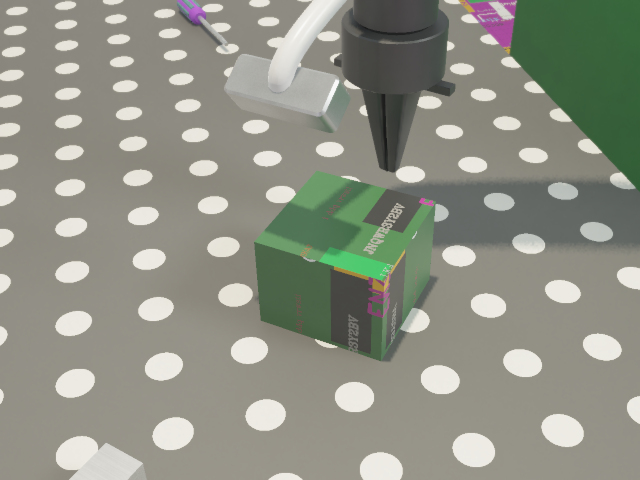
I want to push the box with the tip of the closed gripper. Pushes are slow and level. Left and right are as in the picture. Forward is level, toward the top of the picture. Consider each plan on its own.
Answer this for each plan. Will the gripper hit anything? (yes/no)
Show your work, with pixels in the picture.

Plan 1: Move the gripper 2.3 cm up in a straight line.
Path of the gripper's tip: (389, 168) to (390, 140)
Height above the table: 5.1 cm to 7.4 cm
Nothing is in the way.
Answer: no

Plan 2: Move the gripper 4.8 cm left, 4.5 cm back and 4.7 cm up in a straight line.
Path of the gripper's tip: (389, 168) to (320, 147)
Height above the table: 5.1 cm to 9.8 cm
Nothing is in the way.
Answer: no

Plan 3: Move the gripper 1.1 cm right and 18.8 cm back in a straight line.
Path of the gripper's tip: (389, 168) to (432, 364)
Height above the table: 5.1 cm to 5.1 cm
After 4.2 cm, a finger hits the box at (402, 193).
Answer: yes

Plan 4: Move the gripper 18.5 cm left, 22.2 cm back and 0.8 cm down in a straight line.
Path of the gripper's tip: (389, 168) to (53, 429)
Height above the table: 5.1 cm to 4.3 cm
After 3.7 cm, a finger hits the box at (361, 182).
Answer: yes

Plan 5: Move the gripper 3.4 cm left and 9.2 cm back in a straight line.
Path of the gripper's tip: (389, 168) to (343, 251)
Height above the table: 5.1 cm to 5.1 cm
After 3.7 cm, a finger hits the box at (378, 186).
Answer: yes
